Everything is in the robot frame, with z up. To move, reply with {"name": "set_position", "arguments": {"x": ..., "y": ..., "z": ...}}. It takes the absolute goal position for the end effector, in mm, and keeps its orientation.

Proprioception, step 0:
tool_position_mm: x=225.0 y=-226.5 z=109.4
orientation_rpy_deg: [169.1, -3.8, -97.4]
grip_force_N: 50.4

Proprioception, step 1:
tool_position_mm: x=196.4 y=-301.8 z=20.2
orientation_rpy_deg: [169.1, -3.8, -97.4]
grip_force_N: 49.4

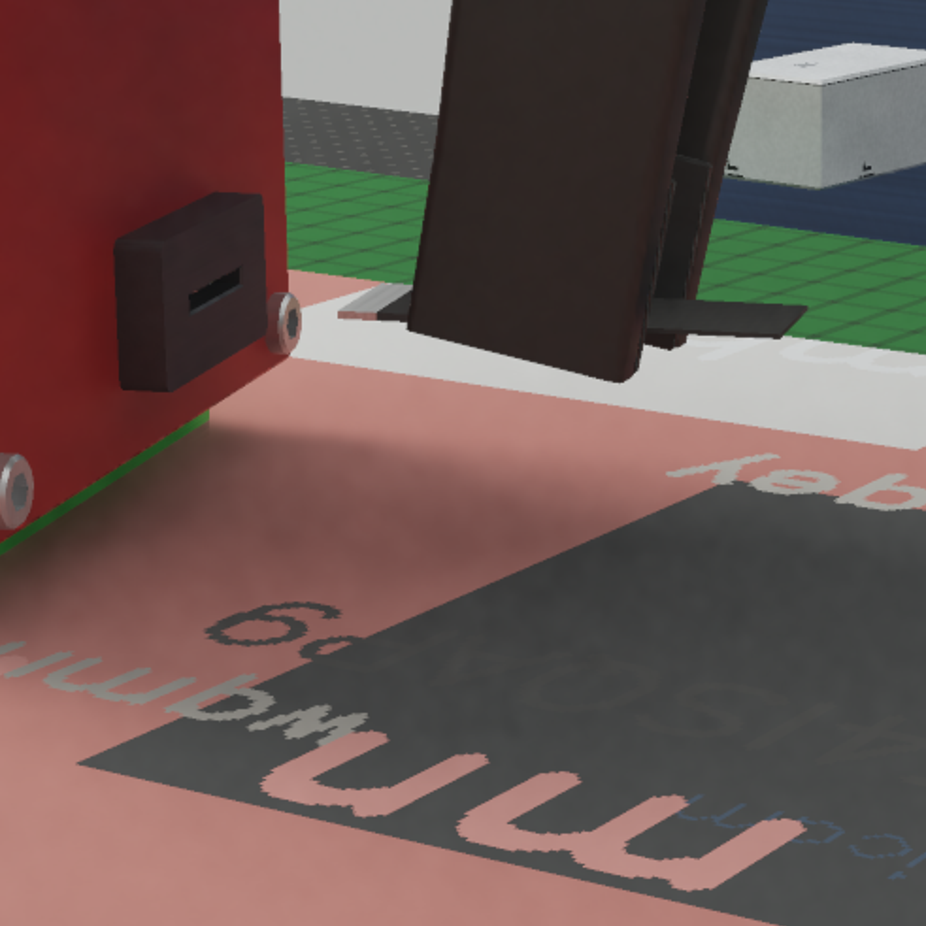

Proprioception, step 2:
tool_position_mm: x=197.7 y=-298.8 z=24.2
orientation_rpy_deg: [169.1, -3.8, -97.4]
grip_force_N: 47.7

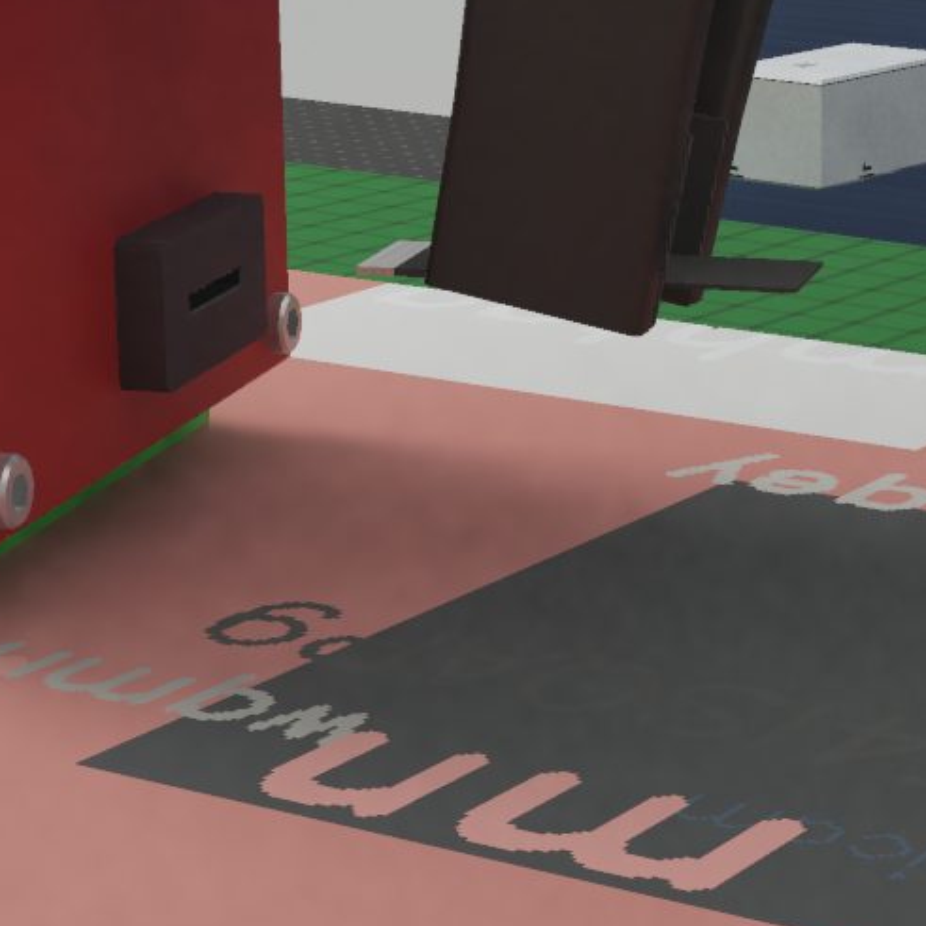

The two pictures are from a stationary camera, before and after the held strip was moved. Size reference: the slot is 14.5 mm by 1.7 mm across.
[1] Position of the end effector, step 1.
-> x=196.4 y=-301.8 z=20.2
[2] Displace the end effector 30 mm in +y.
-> {"name": "set_position", "arguments": {"x": 197.7, "y": -268.8, "z": 24.2}}
